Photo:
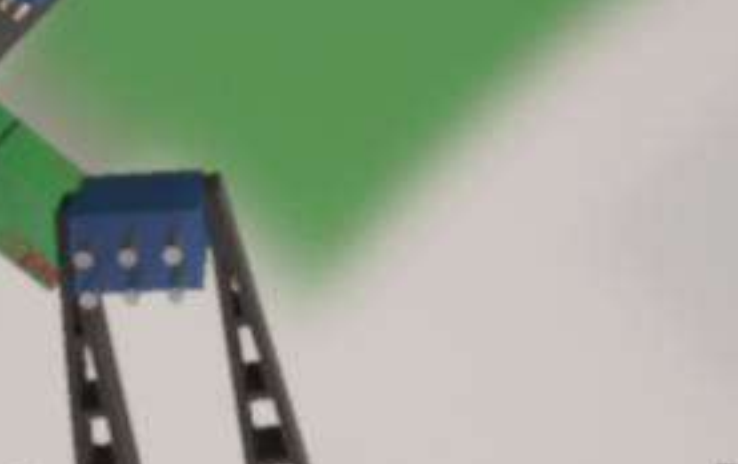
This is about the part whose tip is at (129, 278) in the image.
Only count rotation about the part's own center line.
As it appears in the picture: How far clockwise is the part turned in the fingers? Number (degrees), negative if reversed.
4.8

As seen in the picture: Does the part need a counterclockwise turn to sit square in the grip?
Yes

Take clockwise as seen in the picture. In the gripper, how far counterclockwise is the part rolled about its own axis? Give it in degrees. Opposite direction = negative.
-4.8
